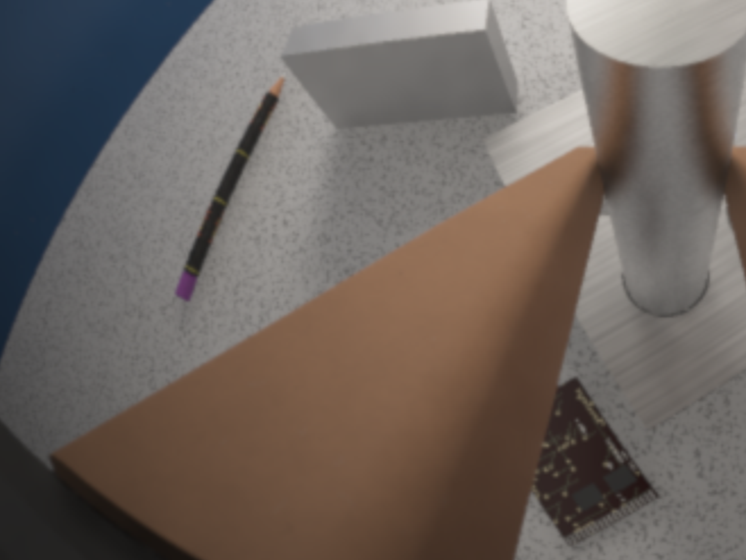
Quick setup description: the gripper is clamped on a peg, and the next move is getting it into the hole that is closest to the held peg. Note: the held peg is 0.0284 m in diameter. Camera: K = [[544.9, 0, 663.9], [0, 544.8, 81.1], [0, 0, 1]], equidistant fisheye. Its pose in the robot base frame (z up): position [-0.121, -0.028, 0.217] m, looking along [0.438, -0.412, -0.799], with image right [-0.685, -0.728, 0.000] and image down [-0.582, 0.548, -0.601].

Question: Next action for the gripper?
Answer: It's lined up and straight, so slide it straight in.
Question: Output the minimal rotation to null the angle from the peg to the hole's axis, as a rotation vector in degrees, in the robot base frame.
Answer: [-1, -1, 0]
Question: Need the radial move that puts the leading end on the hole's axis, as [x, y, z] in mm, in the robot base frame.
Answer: [0.0, 0.0, 0.0]
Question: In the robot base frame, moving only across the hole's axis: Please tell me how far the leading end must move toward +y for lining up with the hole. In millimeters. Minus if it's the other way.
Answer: 0
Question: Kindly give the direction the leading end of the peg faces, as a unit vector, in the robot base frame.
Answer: [-0.03, 0.01, -1.00]
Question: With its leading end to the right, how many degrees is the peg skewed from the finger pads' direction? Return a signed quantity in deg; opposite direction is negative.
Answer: 0
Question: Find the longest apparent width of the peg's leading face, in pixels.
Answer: 82 px
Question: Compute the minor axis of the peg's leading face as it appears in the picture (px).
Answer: 76 px
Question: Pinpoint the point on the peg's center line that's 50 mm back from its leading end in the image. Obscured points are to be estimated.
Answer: [664, 216]
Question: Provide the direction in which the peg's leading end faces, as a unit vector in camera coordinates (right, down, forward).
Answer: [0.01, 0.62, 0.78]
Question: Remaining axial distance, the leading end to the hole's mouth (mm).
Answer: Unclear at this size: about 0 to 7 mm. A closer look would help.
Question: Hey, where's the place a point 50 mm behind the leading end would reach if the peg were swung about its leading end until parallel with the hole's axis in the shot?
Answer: [666, 220]
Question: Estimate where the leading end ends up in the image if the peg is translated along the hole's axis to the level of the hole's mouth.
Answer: [665, 275]
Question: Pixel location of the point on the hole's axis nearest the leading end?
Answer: [665, 274]
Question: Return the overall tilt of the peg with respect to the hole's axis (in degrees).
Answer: 2 degrees
